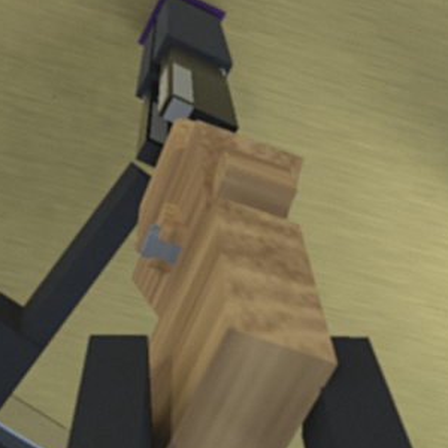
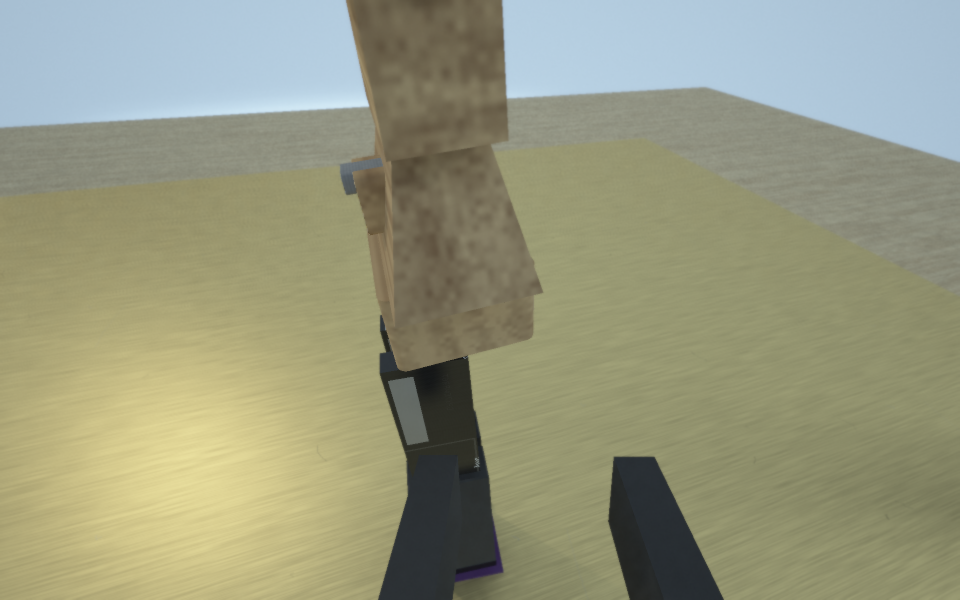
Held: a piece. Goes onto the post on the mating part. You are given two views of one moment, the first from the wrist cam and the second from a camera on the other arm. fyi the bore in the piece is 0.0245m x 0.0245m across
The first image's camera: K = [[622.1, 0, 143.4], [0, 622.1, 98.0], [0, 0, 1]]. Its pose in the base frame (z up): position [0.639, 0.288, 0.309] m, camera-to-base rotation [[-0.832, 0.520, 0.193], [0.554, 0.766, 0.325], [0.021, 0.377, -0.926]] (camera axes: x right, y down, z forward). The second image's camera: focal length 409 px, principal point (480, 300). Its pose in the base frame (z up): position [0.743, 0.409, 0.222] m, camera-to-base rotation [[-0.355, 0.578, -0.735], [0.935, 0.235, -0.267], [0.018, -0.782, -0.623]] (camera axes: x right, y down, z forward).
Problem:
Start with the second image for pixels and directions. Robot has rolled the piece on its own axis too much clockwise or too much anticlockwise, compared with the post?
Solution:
anticlockwise

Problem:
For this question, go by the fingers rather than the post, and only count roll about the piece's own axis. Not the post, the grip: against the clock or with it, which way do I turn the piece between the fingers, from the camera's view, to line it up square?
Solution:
against

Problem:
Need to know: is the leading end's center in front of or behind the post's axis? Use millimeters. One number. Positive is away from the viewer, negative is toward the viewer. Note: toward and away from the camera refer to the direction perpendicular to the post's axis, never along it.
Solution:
-4.1

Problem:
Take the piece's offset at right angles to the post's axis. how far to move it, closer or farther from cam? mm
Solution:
farther, 4.1 mm
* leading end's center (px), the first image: (210, 183)
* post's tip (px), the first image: (186, 143)
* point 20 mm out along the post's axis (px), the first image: (187, 175)
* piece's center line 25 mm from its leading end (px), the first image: (214, 230)
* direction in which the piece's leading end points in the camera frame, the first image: [0.06, -0.34, 0.94]
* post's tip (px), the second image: (421, 335)
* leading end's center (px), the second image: (453, 311)
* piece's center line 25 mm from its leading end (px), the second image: (440, 226)
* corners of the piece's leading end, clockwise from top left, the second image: (383, 289), (494, 264), (536, 338), (398, 374)
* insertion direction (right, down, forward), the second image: [0.05, 0.77, 0.63]
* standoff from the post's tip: 10.0 mm
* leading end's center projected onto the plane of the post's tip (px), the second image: (456, 339)
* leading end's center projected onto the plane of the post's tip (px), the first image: (208, 167)

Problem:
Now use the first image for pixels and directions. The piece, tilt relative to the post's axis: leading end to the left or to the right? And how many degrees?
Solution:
0.8° right
